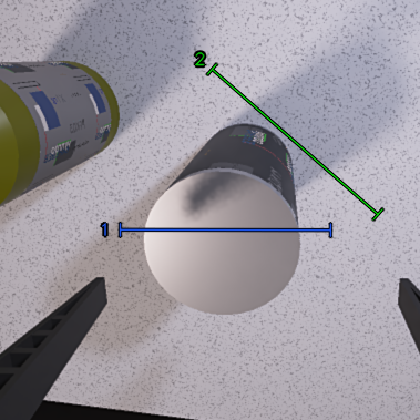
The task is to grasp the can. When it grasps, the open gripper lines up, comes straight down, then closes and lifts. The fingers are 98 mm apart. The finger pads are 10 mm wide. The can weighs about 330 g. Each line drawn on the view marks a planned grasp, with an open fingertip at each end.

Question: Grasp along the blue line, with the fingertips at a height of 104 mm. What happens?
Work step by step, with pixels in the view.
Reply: Open fingertips: [120, 229] and [330, 230]
Way in: clear.
The fingers overlap it by 18 mm from their tips.
Width at the pads: 65 mm
Once gripped, the pads press on it head-on.
Weight: about 330 g
Center of mass: [237, 198], 1 mm horizontally from the middle of where it's gripped
The pads can hold that.
Answer: It's held firmly, and lifts cleanly.
